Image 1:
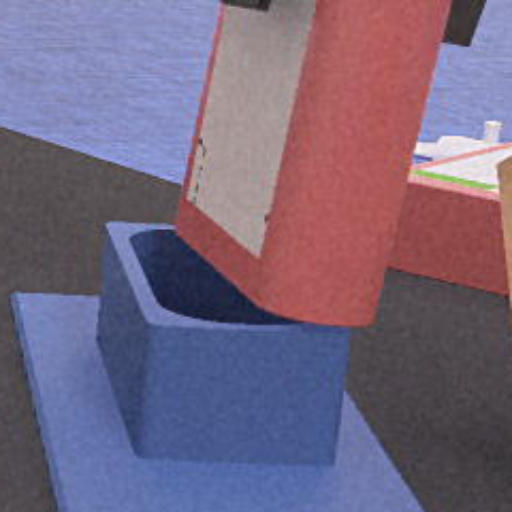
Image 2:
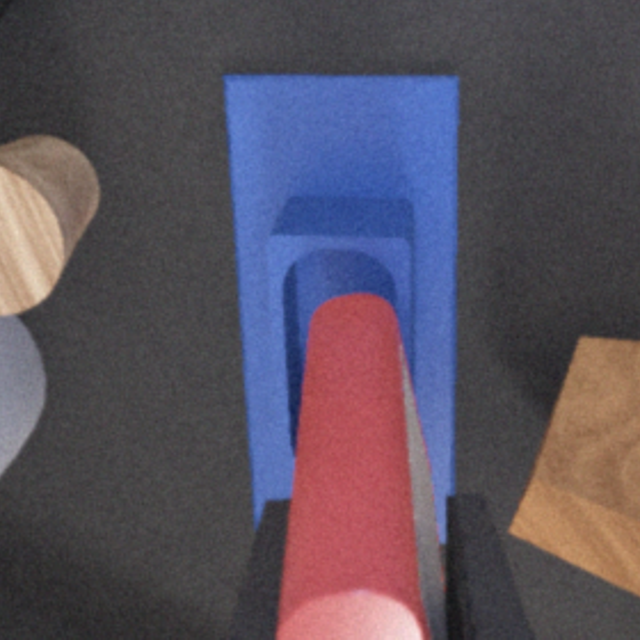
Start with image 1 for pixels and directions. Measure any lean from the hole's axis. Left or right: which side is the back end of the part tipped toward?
Right

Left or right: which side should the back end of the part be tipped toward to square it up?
Left

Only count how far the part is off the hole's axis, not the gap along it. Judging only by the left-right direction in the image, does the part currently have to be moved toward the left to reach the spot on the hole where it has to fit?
Yes

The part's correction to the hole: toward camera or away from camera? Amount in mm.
Away from camera, 3.5 mm.
